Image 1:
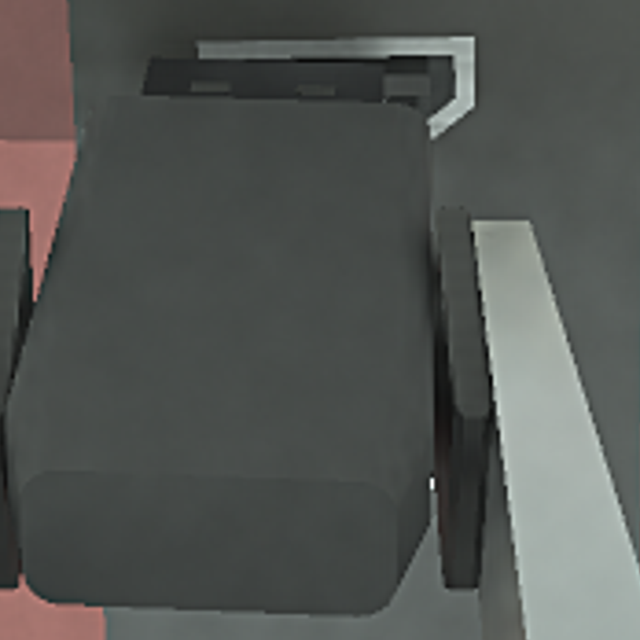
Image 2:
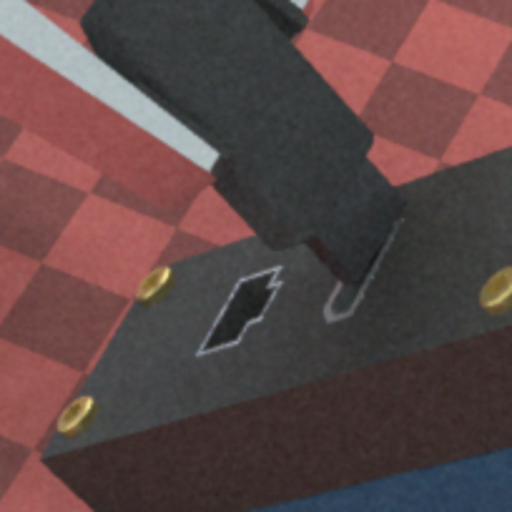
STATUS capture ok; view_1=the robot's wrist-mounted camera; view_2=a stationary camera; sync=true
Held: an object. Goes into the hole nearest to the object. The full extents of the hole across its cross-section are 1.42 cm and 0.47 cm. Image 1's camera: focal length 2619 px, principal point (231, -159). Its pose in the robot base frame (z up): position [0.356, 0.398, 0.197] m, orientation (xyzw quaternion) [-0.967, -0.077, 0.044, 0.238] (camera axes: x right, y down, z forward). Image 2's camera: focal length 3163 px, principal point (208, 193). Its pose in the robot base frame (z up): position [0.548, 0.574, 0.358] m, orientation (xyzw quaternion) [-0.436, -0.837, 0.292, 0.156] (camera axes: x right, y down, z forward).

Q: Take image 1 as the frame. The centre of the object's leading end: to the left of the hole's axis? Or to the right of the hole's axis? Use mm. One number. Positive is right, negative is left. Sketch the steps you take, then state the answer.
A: Leading end at (267, 93), hole at (336, 92)
Gap along the axis ≈ 0.4 mm
Pushed straight in, it lands at (267, 90)
Its miss has a component of 69.5 px left
Scale that way ≈ 16.65 px/mm
Offset = 69.5 / 16.65 = 4.2 mm
Answer: -4.2
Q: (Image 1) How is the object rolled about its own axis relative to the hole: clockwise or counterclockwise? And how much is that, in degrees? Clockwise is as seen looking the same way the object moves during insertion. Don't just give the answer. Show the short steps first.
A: Across its leading end, its midline runs from (150, 90) to (383, 96)
Matched to the hole, that would run from (150, 93) to (383, 93)
So it's rolled about 2° clockwise
Answer: clockwise, 2 degrees
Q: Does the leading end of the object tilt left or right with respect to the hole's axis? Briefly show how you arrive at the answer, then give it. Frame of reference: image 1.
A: Leading end at (267, 93)
30 mm back along its center line: (233, 349)
If it were straight, that would be at (255, 348)
The difference has a component of 21.5 px left
At about 20.34 px/mm, that's 21.5 / 20.34 = 1.1 mm
Its tail end leans asin(1.1 / 30) = 2° that way, so its leading end points right
Answer: right
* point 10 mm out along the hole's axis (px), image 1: (337, 166)
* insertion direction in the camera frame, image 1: [0.03, -0.33, 0.94]
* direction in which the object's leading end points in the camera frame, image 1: [0.07, -0.33, 0.94]
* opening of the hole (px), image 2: (359, 272)
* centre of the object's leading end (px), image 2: (372, 245)
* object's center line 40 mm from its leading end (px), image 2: (160, 13)
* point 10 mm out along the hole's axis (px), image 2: (306, 218)
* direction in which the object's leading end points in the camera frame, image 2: [0.64, 0.69, 0.32]
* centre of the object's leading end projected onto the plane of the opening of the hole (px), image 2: (374, 247)
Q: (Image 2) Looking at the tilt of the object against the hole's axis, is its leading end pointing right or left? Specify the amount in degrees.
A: left, 2 degrees
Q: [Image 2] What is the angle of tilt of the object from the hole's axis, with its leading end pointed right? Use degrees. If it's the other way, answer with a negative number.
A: -2
